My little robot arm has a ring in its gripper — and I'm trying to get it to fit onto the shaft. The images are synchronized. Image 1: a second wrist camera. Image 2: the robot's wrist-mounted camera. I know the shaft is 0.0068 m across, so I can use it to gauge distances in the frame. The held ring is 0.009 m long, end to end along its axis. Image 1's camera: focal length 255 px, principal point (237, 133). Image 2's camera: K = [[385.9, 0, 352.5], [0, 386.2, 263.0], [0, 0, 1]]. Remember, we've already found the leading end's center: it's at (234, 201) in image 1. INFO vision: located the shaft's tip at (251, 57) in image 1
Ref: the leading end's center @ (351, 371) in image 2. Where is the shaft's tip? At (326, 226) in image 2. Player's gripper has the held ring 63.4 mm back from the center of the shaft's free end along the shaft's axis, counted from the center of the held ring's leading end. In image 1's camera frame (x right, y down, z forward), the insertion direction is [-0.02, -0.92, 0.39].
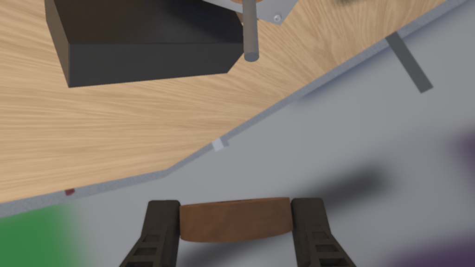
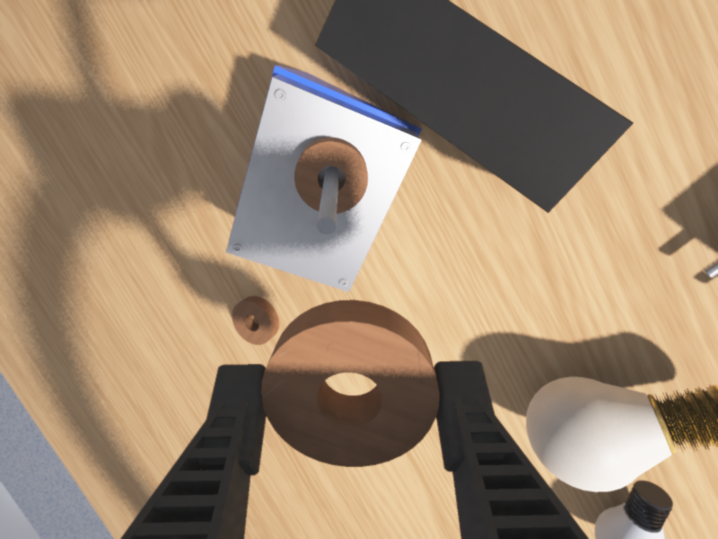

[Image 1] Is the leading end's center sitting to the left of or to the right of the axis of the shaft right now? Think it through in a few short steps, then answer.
Leading end at (234, 201), shaft at (251, 57)
Gap along the axis ≈ 63.4 mm
Pushed straight on, it lands at (233, 47)
Its miss has a component of 18.2 px to the left
Scale that way ≈ 2.31 px/mm
Offset = 18.2 / 2.31 = 7.9 mm
Answer: Left
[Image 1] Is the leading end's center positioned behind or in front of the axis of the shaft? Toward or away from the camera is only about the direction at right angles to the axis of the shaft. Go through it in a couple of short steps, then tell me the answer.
Image 1: leading end at (234, 201), shaft at (251, 57)
Image 2: leading end at (351, 371), shaft at (326, 226)
Let g be the gap along the axis, d the offset away from image 1's camera, and s the offset to the right in image 1
s ≈ -7.9 mm
In image 1 it looks 44.5 mm out along the axis: 0.77 g + 0.64 d + 0.03 s = 44.5
In image 2 it looks 30.9 mm out along the axis: 0.42 g - 0.89 d + 0.16 s = 30.9
Solving: g = 63.3 mm, d = -6.3 mm
Answer: In front
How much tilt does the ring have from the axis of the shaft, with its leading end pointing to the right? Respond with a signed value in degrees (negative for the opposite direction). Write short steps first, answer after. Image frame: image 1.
Leading end at (234, 201)
10 mm back along its center line: (237, 233)
If it were straight, that would be at (235, 234)
The difference has a component of 1.7 px to the right
At about 3.19 px/mm, that's 1.7 / 3.19 = 0.5 mm
Its rear end leans asin(0.5 / 10) = 3° that way, so its leading end points to the left
Answer: -3
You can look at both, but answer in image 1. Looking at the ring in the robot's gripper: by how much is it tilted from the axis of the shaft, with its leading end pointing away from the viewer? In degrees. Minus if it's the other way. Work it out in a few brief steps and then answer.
If it were straight, the ring would be seen about 82° from end-on
It's seen about 91° from end-on
Its rear end leans 91 - 82 = 9° away from the viewer, so its leading end points toward the viewer
Answer: -9
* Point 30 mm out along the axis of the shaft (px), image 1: (254, 117)
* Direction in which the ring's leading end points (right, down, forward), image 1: [-0.08, -0.97, 0.23]
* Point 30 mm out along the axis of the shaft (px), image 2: (321, 269)
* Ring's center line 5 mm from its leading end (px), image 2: (350, 385)
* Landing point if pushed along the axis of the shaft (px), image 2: (349, 241)
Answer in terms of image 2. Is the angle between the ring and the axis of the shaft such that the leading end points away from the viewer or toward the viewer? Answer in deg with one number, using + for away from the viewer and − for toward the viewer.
+9
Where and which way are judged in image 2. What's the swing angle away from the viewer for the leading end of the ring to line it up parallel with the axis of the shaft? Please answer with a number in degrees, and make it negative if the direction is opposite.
-9
